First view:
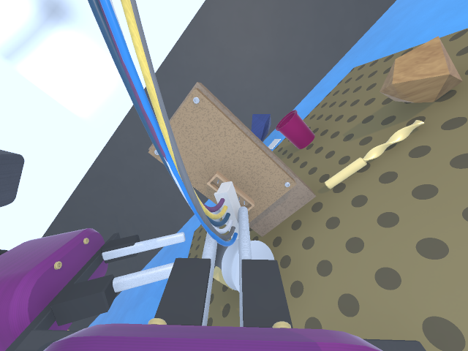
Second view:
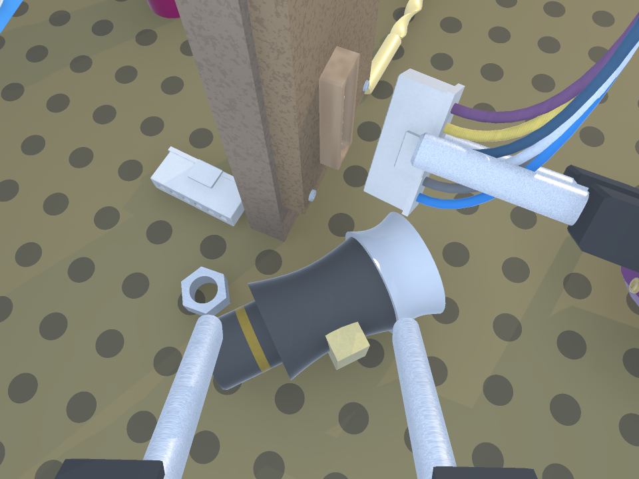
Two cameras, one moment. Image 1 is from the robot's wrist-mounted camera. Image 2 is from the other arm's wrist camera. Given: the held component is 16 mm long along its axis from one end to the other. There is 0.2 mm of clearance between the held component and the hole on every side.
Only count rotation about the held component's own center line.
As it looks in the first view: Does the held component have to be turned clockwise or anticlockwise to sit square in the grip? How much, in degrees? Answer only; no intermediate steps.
Clockwise, 18°

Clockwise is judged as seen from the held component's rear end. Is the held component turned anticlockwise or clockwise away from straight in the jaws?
Anticlockwise

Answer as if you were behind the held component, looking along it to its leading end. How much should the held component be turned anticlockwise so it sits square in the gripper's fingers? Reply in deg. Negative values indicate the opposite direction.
-18

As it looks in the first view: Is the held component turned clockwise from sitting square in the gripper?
No
